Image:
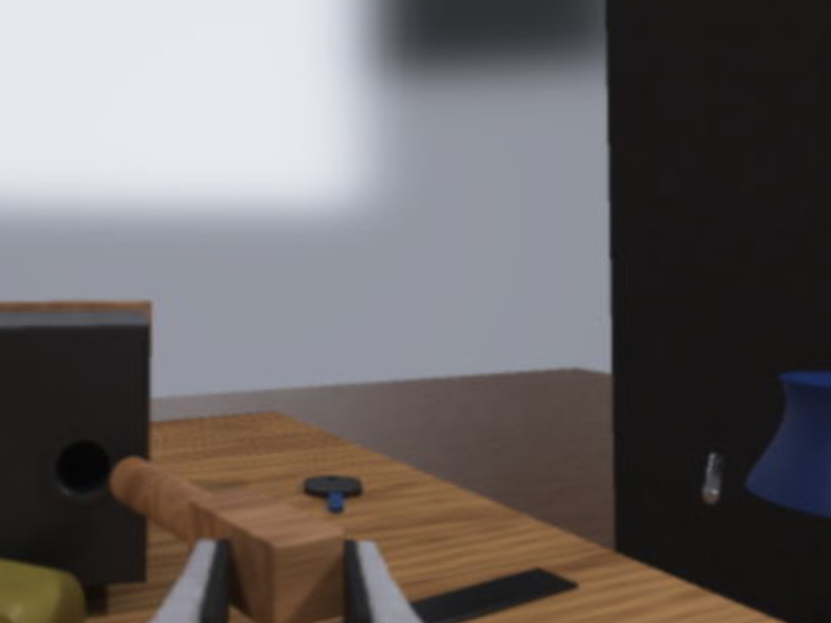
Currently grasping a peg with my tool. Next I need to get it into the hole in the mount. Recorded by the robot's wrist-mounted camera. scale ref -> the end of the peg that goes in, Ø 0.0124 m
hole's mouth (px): (83, 468)
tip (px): (131, 479)
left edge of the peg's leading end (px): (110, 482)
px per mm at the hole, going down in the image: 3.5
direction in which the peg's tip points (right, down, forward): [-0.53, 0.05, 0.84]
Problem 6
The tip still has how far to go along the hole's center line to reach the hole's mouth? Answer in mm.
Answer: Hard to tell when looking along the axis: roughly 0 to 23 mm. A side view would help.
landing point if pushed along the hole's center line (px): (131, 471)
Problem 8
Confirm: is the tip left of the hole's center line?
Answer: no
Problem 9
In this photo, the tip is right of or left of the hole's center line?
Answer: right
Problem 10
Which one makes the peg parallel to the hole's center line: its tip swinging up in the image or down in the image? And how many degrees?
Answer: 0°
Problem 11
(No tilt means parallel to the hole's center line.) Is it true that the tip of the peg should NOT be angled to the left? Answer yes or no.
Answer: yes
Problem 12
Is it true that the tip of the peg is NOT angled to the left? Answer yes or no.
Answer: no
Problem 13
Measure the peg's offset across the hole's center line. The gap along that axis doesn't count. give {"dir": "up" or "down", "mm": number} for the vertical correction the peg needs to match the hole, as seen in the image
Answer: {"dir": "up", "mm": 2}
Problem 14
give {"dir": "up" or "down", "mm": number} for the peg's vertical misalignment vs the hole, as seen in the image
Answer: {"dir": "down", "mm": 2}
